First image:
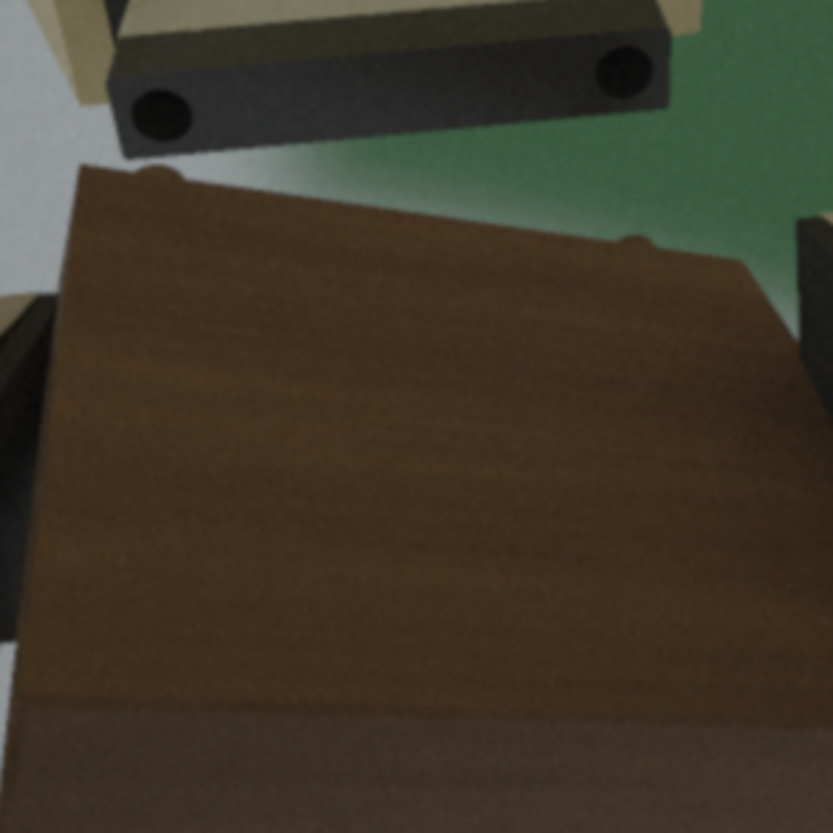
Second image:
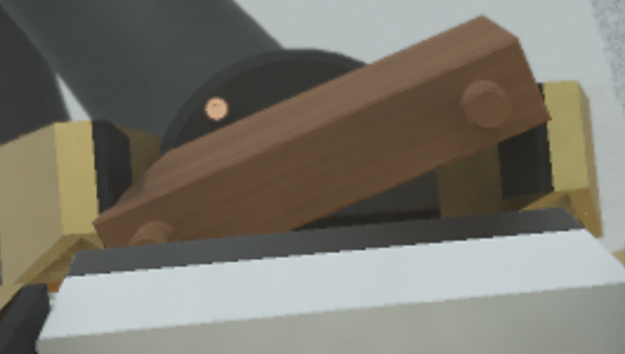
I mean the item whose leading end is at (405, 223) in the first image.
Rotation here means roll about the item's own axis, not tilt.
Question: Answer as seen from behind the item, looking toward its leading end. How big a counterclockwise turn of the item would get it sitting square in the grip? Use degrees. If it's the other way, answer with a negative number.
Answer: 20

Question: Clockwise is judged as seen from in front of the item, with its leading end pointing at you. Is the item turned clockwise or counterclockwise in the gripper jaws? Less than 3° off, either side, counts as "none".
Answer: counterclockwise
